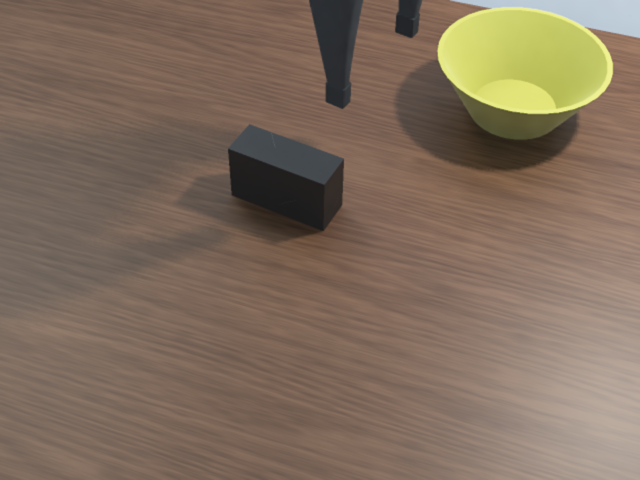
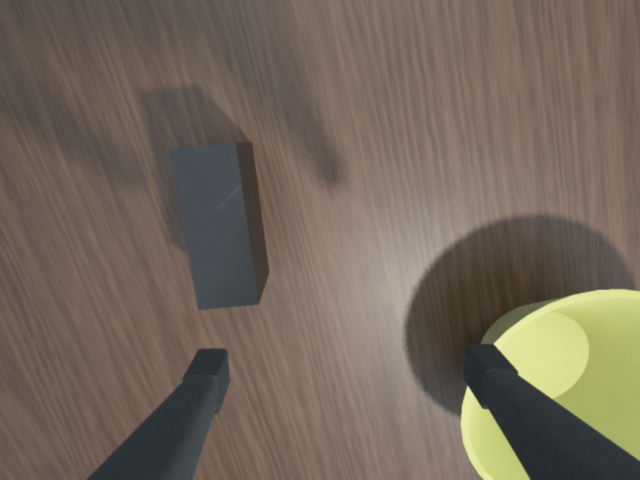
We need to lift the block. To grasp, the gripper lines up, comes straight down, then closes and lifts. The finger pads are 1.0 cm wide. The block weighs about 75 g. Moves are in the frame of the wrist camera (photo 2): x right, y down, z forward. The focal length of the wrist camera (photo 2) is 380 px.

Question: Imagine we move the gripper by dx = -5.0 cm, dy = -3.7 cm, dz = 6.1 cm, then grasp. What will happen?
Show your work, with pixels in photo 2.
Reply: Open fingertips: (155, 246) and (312, 244)
Their height above the table: 2.5 cm
Way in: clear.
The fingers overlap it by 1.8 cm from their tips.
Width at the pads: 2.7 cm
Once gripped, the pads press on it about 5° from head-on.
Weight: about 75 g
Center of mass: (227, 220), 1.1 cm horizontally from the middle of where it's gripped
The pads can hold that.
Answer: It's held firmly, and lifts cleanly.
